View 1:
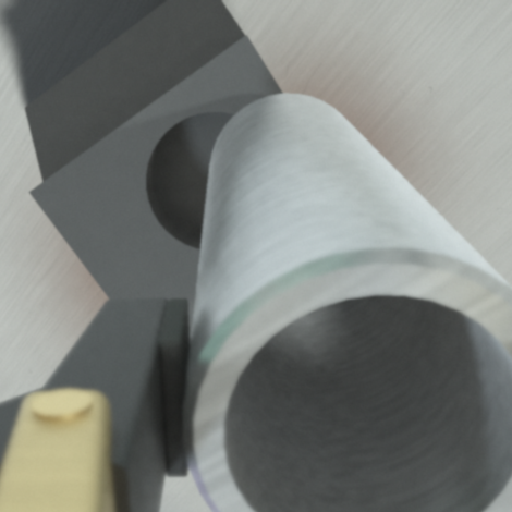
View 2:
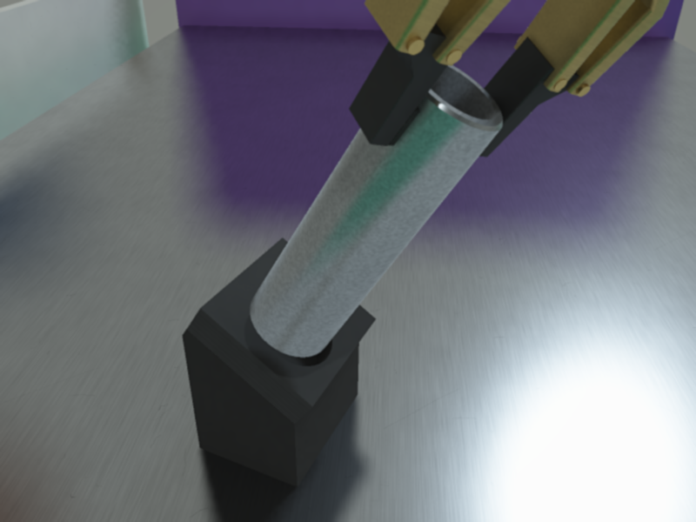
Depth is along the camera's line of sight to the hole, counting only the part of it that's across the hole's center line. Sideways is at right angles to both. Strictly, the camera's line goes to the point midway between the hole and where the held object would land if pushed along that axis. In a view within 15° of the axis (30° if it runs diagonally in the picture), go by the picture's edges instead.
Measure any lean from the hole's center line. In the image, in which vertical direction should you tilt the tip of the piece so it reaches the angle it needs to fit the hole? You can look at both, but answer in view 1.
Down
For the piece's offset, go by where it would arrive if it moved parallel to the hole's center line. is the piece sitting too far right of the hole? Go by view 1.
yes
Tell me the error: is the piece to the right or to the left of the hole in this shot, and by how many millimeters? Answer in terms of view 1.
To the right, 18.4 millimeters
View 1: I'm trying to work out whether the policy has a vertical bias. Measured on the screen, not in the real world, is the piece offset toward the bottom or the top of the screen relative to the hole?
Top
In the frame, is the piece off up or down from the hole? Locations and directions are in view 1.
up
